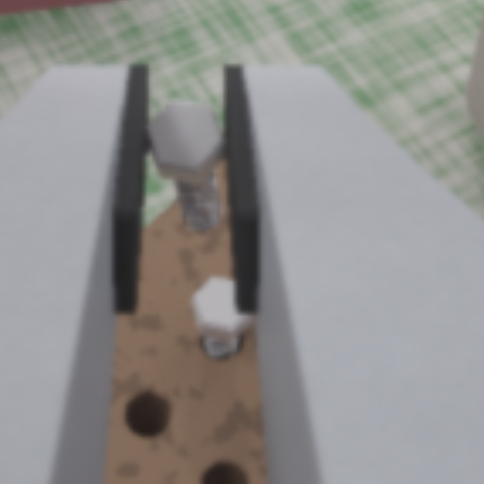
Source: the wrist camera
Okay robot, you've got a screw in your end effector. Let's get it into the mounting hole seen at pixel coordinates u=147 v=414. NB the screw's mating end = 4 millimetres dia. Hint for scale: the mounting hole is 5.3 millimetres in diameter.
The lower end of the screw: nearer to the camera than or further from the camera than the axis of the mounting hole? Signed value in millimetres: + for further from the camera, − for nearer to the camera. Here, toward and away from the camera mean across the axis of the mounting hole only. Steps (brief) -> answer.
Leading end at (201, 213), mounting hole at (147, 414)
Gap along the axis ≈ 34.0 mm
Pushed straight in, it lands at (199, 383)
Its miss has a component of 29.5 px further from the camera
Scale that way ≈ 8.5 px/mm
Offset = 29.5 / 8.5 = 3.5 mm
Answer: 3.5
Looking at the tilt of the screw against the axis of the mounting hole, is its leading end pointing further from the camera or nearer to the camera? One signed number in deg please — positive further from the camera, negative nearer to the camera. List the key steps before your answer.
If it were straight, the screw would be seen about 34° from end-on
It's seen about 19° from end-on
Its top leans 34 - 19 = 15° nearer to the camera, so its leading end points further from the camera
Answer: 15
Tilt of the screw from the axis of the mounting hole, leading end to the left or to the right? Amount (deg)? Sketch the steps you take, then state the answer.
Leading end at (201, 213)
10 mm back along its center line: (193, 176)
If it were straight, that would be at (202, 150)
The difference has a component of 9.8 px to the left
At about 10.94 px/mm, that's 9.8 / 10.94 = 0.9 mm
Its top leans asin(0.9 / 10) = 5° that way, so its leading end points to the right
Answer: 5° right
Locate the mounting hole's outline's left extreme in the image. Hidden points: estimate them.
(124, 414)
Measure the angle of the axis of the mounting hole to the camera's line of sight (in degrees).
26
